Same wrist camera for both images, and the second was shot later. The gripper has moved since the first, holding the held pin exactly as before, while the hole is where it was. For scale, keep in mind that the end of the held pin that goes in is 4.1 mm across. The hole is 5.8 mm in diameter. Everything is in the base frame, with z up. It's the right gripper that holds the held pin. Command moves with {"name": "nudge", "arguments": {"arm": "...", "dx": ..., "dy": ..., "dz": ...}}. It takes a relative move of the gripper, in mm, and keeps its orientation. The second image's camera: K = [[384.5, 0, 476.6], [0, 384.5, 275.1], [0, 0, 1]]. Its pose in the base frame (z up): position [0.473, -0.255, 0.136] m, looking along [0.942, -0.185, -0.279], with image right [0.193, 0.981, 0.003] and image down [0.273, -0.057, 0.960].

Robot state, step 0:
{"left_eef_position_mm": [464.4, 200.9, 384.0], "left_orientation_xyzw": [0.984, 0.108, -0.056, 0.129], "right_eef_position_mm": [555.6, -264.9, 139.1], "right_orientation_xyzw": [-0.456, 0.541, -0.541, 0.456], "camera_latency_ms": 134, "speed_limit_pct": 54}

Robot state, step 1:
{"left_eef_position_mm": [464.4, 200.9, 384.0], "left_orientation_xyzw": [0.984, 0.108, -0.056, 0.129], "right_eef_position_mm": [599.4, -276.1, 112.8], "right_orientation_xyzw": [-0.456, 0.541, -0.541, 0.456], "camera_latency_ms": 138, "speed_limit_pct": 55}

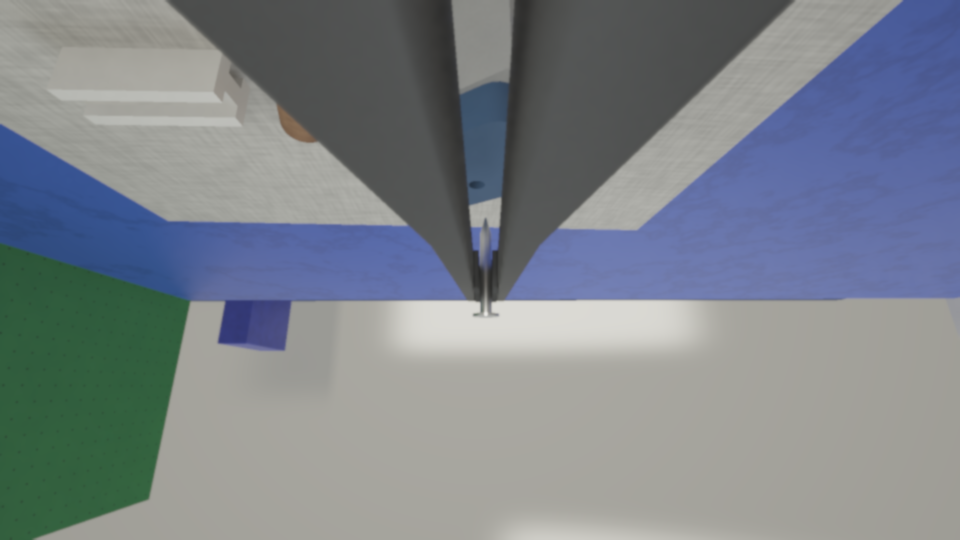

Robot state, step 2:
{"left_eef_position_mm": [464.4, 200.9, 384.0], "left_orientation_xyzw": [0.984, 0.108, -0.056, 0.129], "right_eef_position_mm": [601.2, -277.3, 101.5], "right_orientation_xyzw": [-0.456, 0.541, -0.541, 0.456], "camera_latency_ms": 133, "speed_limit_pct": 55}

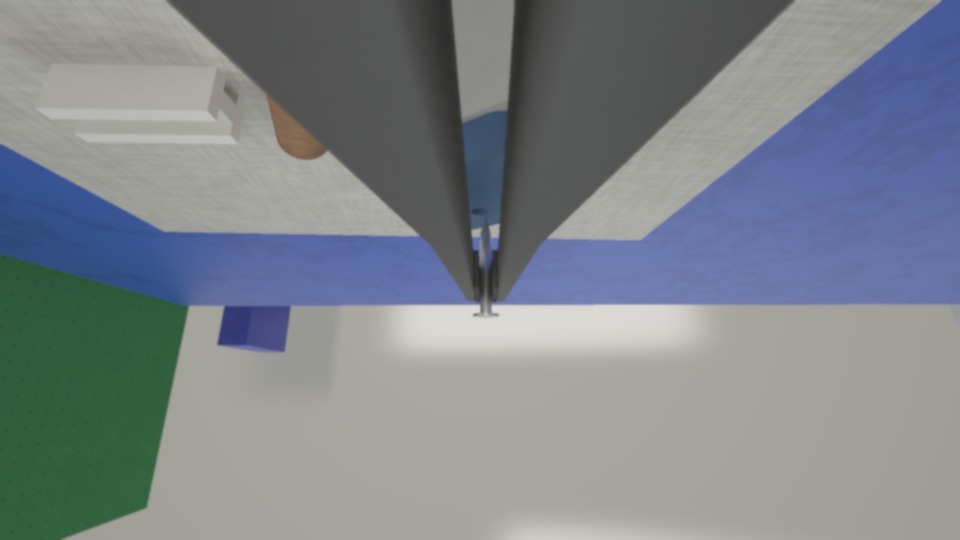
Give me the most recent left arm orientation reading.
[0.984, 0.108, -0.056, 0.129]
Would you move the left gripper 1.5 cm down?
{"name": "nudge", "arguments": {"arm": "left", "dx": 0.0, "dy": 0.0, "dz": -15.0}}
